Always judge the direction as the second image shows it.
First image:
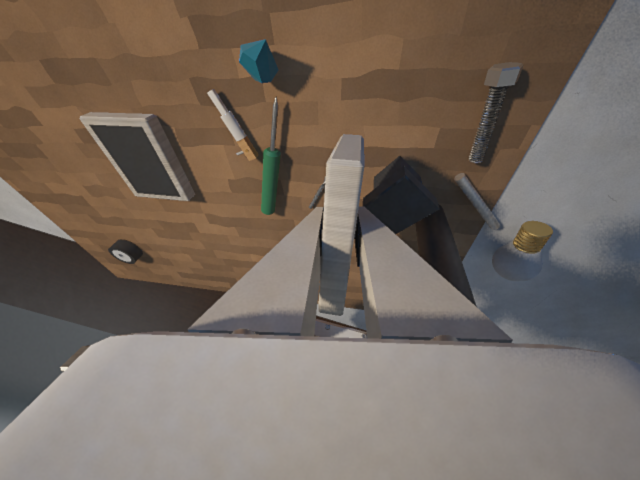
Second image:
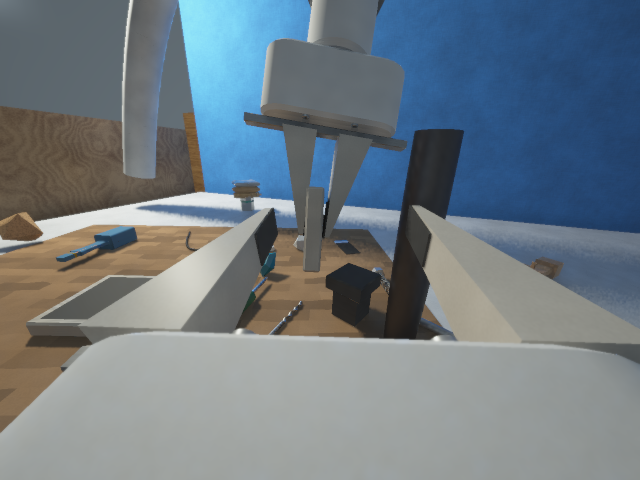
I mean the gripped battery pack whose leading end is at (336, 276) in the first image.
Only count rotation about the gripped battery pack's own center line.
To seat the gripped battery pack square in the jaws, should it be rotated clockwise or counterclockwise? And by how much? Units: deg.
5 degrees clockwise
